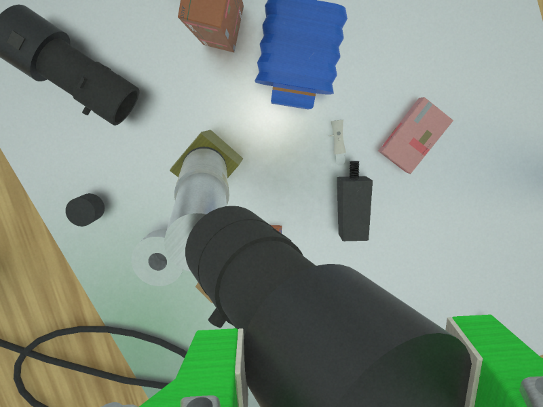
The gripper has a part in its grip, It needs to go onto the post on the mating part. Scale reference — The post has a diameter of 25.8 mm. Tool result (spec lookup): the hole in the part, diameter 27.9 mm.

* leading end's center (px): (227, 246)
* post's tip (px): (197, 243)
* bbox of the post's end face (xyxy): [164, 213, 229, 272]
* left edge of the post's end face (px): (164, 243)
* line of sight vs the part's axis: 31°
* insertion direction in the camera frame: [-0.14, -0.33, 0.93]
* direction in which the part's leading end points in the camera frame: [-0.46, -0.29, 0.84]
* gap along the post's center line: 5.5 mm
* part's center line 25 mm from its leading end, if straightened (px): (229, 278)
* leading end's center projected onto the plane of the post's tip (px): (226, 240)
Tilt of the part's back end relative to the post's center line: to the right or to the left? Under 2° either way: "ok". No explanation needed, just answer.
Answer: right
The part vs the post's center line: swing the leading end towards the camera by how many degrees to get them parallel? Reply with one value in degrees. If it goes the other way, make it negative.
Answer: +2
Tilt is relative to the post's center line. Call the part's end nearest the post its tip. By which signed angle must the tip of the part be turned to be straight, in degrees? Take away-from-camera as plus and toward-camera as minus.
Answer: -2°
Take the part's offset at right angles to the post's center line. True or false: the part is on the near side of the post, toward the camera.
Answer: True
